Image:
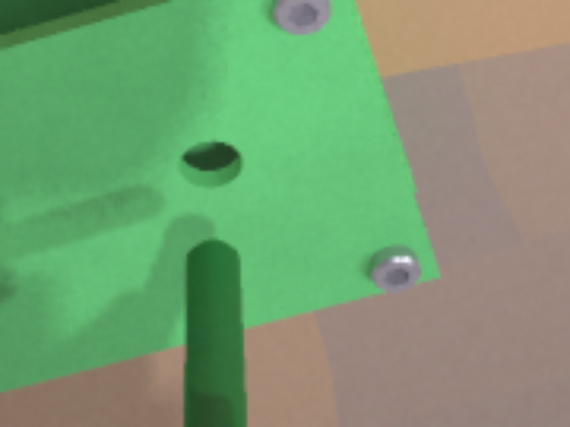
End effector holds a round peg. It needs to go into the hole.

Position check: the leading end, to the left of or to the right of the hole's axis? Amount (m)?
Left, 0.0003 m
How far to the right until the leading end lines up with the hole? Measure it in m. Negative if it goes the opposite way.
0.0003
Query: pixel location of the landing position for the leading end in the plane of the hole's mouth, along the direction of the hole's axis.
[209, 180]
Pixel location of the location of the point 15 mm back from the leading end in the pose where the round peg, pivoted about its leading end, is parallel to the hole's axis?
[219, 391]
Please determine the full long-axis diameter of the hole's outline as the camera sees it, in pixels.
64 px
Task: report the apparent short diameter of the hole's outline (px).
46 px
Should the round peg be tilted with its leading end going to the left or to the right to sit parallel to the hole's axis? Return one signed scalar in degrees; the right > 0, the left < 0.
-2
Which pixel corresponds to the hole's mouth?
[211, 164]
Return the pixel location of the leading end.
[212, 252]
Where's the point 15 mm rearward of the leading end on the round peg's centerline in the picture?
[215, 390]
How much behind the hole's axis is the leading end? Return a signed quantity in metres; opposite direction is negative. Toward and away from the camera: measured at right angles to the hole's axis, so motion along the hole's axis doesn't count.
0.0028
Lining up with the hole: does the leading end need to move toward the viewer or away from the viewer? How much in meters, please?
Toward, 0.0028 m
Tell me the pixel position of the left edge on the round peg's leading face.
[194, 253]
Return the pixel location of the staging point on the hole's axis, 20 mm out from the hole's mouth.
[219, 328]
